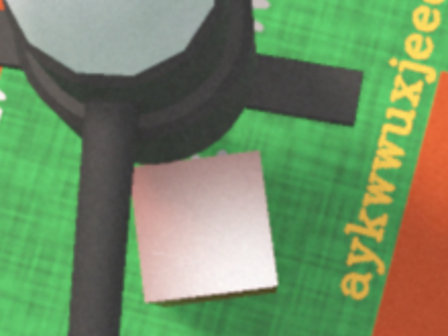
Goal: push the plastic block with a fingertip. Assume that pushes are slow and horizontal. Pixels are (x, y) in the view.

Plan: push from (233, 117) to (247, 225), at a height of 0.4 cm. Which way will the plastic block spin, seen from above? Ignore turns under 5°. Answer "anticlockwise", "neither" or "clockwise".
clockwise
